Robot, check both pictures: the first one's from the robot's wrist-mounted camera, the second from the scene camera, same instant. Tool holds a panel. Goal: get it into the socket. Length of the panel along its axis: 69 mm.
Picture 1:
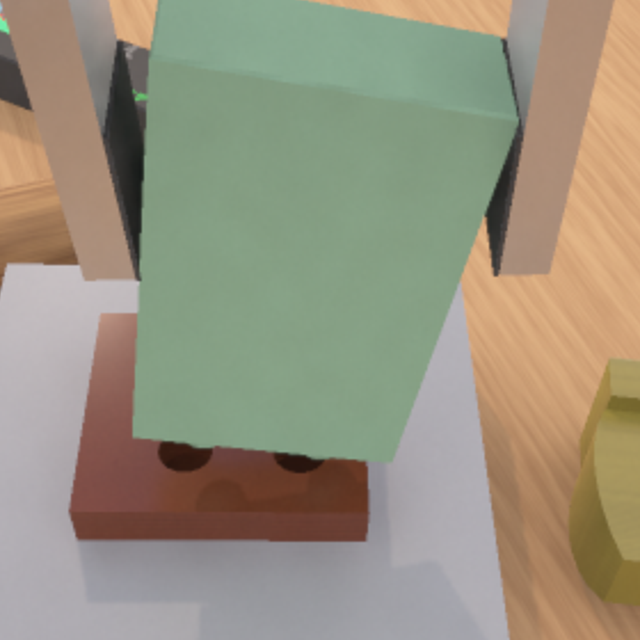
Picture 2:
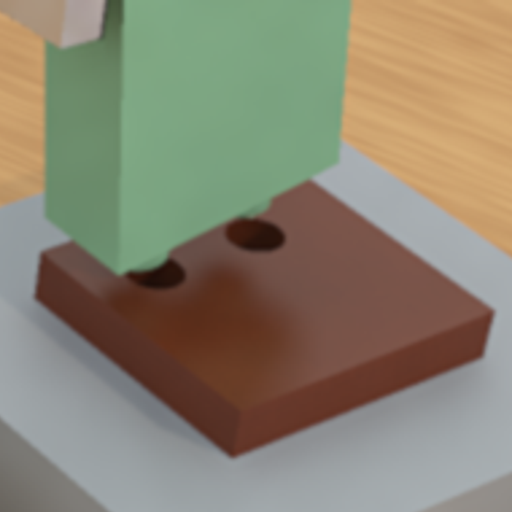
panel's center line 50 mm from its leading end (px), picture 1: (310, 187)
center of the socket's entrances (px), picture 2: (205, 253)

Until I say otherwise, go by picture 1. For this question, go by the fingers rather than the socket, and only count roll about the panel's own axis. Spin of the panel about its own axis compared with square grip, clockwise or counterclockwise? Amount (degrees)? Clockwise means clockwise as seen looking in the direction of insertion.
counterclockwise, 0.1°
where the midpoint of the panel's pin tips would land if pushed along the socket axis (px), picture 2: (186, 256)
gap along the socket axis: 4.9 mm
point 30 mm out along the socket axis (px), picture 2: (237, 73)
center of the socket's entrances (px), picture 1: (242, 451)
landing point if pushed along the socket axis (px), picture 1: (261, 454)

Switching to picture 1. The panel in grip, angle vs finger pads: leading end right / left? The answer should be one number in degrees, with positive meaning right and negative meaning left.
-11.0
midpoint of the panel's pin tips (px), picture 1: (260, 436)
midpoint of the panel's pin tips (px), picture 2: (190, 228)

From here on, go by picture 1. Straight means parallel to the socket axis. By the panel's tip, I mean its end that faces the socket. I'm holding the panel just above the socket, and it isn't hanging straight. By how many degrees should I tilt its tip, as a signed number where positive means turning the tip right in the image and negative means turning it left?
8.3°
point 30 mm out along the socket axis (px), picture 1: (235, 321)
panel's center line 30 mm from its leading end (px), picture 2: (197, 55)
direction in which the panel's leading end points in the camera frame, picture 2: [0.08, 0.67, 0.73]
